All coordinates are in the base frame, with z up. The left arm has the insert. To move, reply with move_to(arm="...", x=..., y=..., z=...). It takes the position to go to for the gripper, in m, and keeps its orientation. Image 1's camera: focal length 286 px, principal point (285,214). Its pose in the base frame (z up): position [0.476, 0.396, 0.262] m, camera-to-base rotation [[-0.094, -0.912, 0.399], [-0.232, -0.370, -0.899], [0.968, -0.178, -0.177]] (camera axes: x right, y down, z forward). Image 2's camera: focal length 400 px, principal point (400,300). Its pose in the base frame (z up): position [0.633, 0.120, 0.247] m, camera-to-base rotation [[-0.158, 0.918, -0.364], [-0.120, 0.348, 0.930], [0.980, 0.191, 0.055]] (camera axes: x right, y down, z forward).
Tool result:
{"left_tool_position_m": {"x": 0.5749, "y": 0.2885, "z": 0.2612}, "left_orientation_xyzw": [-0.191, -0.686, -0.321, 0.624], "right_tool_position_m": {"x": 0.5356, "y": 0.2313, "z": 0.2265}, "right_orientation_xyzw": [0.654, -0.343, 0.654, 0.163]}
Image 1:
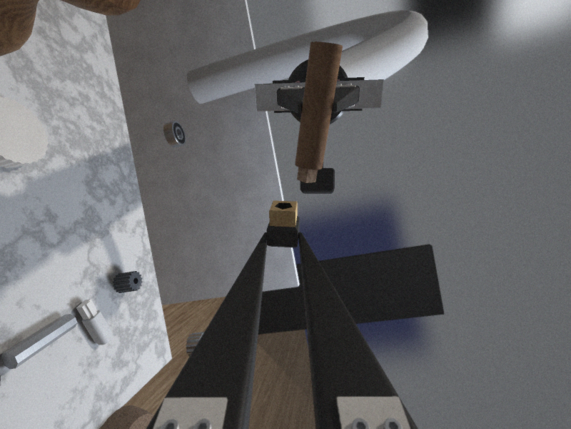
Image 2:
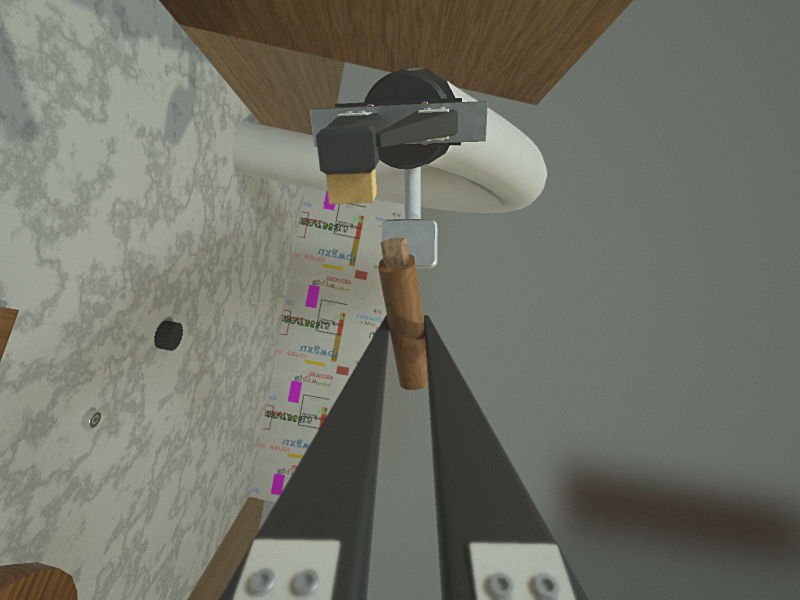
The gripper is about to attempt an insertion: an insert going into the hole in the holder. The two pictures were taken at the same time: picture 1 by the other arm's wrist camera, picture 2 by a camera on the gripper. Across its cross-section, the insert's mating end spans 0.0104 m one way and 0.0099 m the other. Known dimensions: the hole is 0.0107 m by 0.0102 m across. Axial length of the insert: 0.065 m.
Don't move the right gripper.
move_to(arm="right", x=0.5356, y=0.2313, z=0.2265)

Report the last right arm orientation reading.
[0.654, -0.343, 0.654, 0.163]
